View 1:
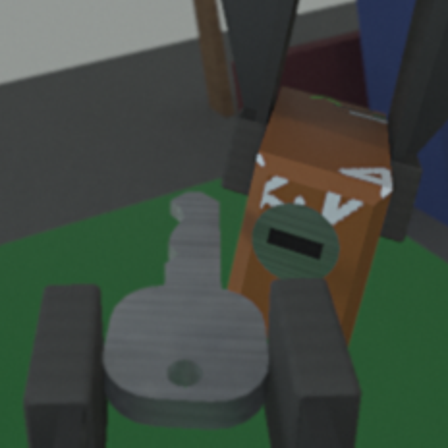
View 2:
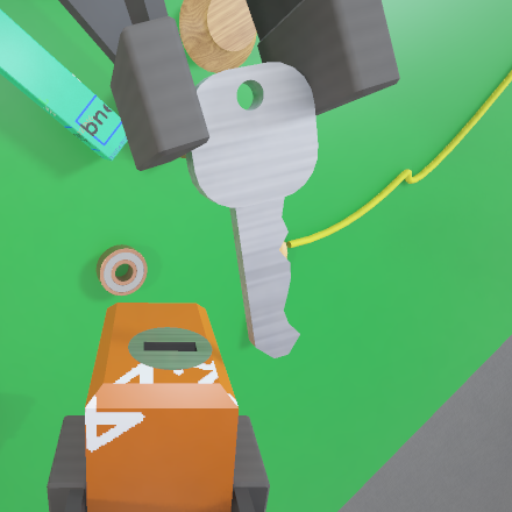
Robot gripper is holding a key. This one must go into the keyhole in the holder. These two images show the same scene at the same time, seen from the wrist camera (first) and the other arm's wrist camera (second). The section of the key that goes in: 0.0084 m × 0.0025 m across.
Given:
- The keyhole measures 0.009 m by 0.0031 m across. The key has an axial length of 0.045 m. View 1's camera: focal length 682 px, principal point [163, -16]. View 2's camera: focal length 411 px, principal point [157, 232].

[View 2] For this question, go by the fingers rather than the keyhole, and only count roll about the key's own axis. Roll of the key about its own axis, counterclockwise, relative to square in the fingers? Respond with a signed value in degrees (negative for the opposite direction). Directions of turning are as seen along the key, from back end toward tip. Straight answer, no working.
-1
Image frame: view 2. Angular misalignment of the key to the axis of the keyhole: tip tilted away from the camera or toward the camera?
away
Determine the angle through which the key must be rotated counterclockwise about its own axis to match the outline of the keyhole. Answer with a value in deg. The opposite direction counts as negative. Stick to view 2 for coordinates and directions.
-10
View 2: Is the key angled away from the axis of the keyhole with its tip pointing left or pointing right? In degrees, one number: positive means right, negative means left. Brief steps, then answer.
Tip at [277, 352]
30 mm back along its center line: [255, 176]
If it were straight, that would be at [295, 172]
The difference has a component of 41.3 px left
At about 6.92 px/mm, that's 41.3 / 6.92 = 6.0 mm
Its back end leans asin(6.0 / 30) = 12° that way, so its tip points right
So: 12
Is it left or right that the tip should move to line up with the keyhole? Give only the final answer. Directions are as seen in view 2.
left
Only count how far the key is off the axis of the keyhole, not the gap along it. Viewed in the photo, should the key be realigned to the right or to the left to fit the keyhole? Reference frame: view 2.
Left
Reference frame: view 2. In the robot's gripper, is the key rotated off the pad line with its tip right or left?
left
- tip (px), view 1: [194, 199]
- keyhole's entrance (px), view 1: [294, 243]
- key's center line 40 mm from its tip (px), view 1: [184, 376]
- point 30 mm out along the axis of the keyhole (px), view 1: [271, 372]
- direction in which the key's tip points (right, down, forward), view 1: [0.07, -0.20, 0.98]
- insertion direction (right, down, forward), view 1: [0.28, -0.18, 0.94]
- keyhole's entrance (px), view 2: [170, 346]
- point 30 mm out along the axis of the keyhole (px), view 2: [175, 170]
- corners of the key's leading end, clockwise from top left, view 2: [267, 350], [281, 346], [288, 354], [274, 358]
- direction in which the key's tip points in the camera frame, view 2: [0.19, 0.95, 0.26]
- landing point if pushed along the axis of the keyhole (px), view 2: [277, 354]
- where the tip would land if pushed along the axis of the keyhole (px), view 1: [194, 198]
